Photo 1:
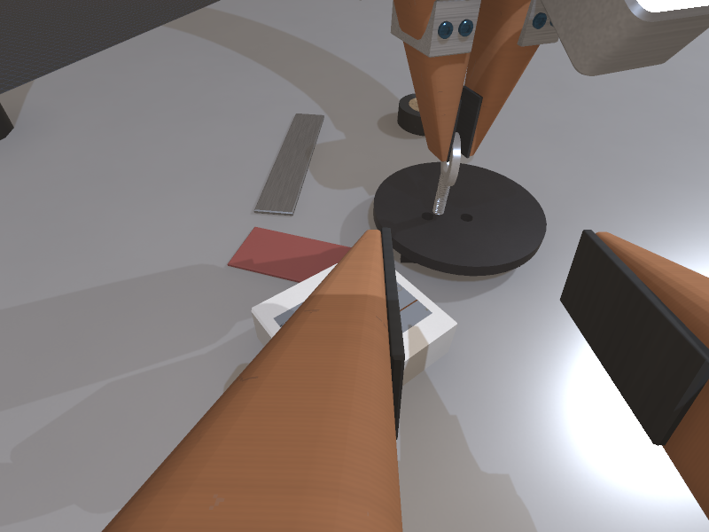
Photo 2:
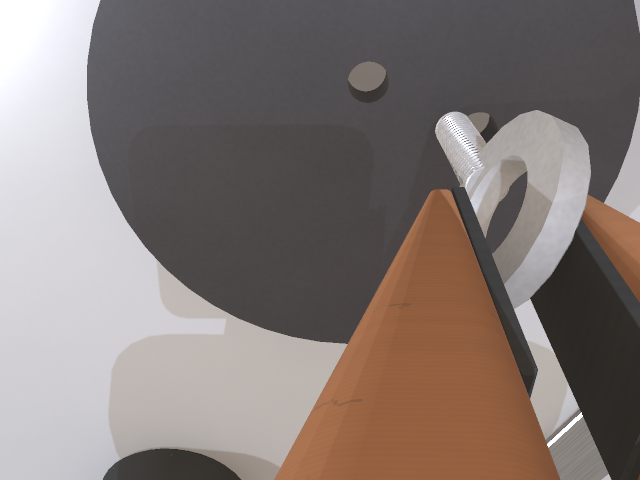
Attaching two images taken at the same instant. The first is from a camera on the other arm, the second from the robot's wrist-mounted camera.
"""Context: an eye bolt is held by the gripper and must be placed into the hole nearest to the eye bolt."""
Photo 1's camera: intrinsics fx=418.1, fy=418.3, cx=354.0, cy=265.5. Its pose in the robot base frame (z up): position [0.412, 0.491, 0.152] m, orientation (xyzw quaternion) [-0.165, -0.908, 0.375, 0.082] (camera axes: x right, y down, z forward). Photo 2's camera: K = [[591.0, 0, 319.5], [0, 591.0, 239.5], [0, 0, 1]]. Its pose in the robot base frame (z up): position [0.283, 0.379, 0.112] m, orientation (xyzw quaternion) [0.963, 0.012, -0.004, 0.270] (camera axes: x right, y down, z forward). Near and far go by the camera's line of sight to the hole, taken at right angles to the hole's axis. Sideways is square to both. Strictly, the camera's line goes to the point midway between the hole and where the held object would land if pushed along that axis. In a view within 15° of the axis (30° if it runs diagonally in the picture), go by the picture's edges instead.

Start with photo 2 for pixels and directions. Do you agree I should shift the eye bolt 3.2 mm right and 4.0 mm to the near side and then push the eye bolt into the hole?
No. That move goes the wrong way. Shift the eye bolt 3.2 mm right and 4.0 mm to the far side. Then push it straight in.
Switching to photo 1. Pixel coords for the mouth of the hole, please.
[427, 216]
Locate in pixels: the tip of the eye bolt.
[438, 211]
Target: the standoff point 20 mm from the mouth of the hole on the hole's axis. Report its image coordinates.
[433, 184]
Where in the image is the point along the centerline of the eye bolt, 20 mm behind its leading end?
[445, 179]
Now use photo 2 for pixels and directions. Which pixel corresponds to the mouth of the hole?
[477, 131]
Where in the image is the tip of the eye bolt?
[453, 128]
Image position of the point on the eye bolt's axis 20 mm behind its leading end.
[481, 176]
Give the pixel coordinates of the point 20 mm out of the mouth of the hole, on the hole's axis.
[508, 183]
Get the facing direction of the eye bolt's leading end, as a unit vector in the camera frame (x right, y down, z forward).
[0.01, -0.49, 0.87]
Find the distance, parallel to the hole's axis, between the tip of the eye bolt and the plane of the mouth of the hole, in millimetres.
3.0 mm
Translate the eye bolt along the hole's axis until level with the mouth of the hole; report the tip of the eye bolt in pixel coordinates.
[450, 122]
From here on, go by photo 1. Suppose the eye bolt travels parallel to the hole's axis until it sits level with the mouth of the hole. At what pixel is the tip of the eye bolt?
[437, 216]
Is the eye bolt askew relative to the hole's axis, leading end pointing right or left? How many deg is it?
1° left
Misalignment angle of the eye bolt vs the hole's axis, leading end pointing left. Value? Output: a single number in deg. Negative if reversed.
1
